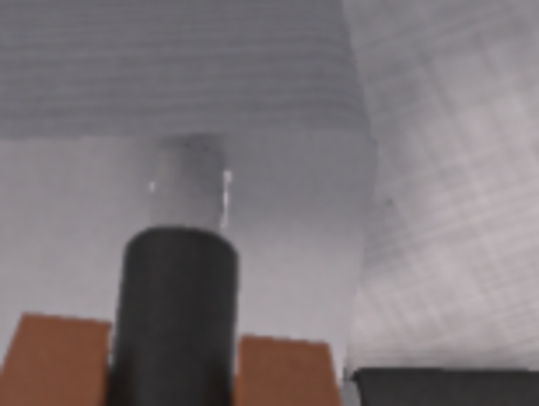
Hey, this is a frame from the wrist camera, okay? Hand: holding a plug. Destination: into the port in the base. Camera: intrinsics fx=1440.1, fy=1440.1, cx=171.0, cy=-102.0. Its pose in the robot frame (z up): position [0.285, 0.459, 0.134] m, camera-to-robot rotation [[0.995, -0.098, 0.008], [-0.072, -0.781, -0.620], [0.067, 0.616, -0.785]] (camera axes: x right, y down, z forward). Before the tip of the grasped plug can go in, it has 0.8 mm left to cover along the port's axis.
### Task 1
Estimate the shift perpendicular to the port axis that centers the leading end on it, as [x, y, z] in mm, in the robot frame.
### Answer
[-0.4, -6.2, 0.0]
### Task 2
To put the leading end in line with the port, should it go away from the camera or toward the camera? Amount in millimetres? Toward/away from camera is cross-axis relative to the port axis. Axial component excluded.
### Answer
6.2 mm away
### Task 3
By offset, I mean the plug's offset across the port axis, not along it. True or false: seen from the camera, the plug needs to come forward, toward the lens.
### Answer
False
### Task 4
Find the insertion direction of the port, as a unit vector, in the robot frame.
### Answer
[0.00, 0.00, -1.00]
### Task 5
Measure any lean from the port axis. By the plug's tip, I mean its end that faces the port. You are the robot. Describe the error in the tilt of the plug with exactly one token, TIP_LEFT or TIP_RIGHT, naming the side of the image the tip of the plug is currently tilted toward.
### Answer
TIP_RIGHT
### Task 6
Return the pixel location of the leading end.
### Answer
[189, 168]
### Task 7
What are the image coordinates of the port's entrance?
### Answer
[189, 200]
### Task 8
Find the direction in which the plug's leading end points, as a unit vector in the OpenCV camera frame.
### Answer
[0.08, -0.65, 0.76]
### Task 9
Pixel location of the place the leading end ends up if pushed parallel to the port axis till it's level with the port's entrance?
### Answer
[189, 162]
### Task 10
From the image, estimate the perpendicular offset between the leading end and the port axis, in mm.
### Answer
6.2
